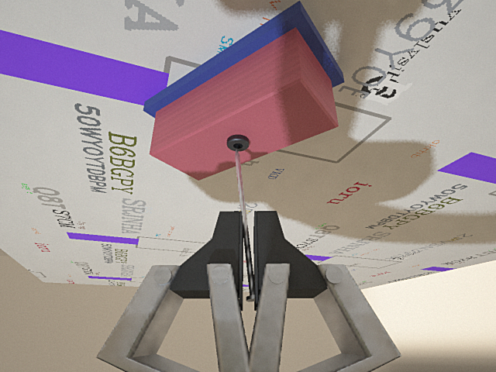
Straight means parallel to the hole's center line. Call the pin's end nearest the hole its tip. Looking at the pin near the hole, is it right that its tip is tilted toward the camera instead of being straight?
No

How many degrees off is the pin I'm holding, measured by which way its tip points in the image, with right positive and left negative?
-6°

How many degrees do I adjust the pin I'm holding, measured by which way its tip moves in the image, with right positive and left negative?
6°

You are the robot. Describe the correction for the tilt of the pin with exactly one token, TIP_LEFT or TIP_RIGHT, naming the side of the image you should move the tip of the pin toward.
TIP_RIGHT
